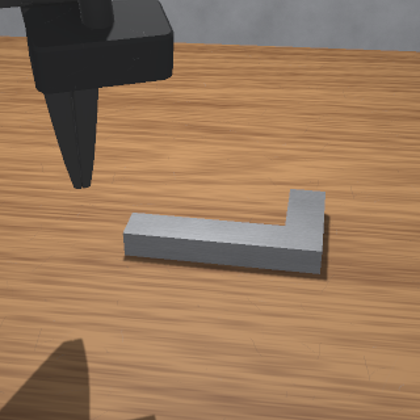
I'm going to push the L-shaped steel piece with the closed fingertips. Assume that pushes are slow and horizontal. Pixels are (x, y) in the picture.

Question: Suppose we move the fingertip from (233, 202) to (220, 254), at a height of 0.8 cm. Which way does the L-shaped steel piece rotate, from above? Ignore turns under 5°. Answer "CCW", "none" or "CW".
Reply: CCW
